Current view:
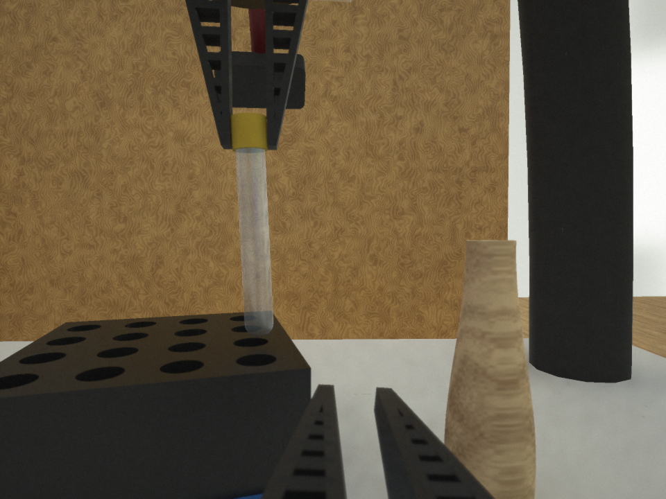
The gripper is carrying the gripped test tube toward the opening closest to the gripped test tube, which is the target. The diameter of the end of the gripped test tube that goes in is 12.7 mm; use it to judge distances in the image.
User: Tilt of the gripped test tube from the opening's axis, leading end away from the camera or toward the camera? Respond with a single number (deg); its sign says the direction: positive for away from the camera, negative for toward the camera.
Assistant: 0.9
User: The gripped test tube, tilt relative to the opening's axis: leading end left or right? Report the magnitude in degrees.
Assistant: 2.0° right
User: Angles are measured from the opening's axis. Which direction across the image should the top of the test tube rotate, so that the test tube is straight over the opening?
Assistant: Right
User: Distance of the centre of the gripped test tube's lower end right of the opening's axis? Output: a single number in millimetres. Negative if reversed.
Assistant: 4.0
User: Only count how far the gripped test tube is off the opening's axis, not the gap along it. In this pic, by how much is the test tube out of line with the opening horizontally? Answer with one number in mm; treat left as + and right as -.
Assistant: -4.0 mm
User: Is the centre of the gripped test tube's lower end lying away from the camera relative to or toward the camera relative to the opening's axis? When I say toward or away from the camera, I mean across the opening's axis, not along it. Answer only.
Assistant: toward
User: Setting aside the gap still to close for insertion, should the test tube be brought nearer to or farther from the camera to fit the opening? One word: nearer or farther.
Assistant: farther
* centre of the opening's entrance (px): (250, 342)
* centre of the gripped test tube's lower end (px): (259, 336)
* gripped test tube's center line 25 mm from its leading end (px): (257, 281)
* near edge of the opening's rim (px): (250, 346)
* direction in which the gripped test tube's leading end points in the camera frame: [0.04, 1.00, 0.07]
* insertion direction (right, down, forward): [0.01, 1.00, 0.04]
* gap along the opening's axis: 3.3 mm
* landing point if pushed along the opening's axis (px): (259, 343)
